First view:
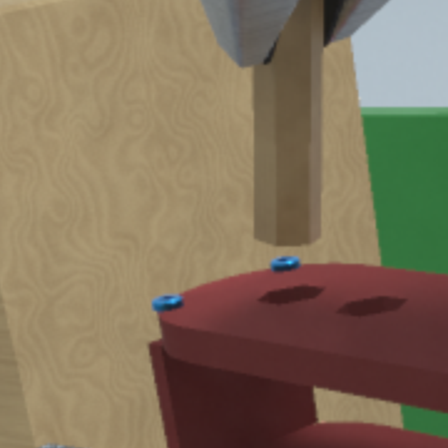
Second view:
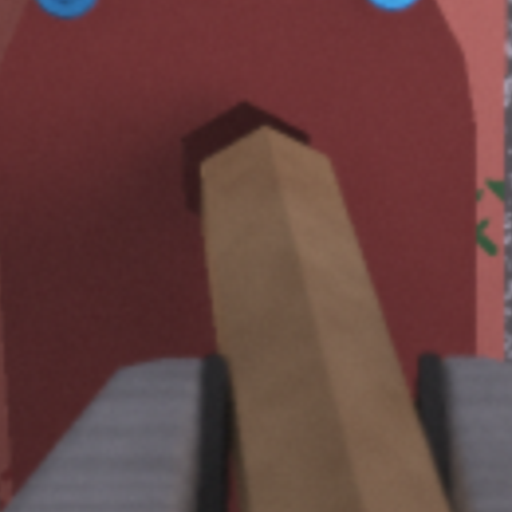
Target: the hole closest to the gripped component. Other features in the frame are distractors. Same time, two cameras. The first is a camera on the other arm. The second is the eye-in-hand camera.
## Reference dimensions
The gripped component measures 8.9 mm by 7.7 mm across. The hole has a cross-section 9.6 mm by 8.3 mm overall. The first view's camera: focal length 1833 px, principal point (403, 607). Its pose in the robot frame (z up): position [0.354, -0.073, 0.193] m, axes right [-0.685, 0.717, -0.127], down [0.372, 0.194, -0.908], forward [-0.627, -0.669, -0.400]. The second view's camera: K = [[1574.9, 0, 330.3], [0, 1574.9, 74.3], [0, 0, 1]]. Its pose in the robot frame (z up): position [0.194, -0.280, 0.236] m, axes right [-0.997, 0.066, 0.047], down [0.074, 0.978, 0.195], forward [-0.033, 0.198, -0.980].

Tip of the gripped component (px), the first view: (287, 238)
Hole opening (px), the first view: (291, 294)
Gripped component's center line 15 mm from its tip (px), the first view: (287, 122)
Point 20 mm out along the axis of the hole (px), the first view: (267, 142)
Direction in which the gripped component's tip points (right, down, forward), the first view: [-0.03, 0.90, 0.44]
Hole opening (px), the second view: (246, 171)
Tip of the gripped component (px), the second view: (265, 193)
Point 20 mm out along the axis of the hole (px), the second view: (244, 266)
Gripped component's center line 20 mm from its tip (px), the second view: (302, 354)
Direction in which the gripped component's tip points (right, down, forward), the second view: [-0.13, -0.33, 0.94]
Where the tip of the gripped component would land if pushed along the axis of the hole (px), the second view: (264, 164)
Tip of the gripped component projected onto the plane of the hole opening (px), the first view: (296, 291)
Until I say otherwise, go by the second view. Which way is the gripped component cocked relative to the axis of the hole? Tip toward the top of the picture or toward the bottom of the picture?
Up
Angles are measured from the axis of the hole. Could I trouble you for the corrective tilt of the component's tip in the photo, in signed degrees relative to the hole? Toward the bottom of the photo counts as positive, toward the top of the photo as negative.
+8°
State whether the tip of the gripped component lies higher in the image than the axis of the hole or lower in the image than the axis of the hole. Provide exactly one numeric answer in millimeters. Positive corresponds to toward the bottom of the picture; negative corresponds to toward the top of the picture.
0
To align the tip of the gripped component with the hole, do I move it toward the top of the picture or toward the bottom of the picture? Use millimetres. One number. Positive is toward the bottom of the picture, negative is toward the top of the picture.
0
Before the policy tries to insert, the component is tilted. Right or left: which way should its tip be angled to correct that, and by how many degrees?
Right, 5 degrees
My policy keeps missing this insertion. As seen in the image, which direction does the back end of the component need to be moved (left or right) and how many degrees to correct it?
Left, 5 degrees
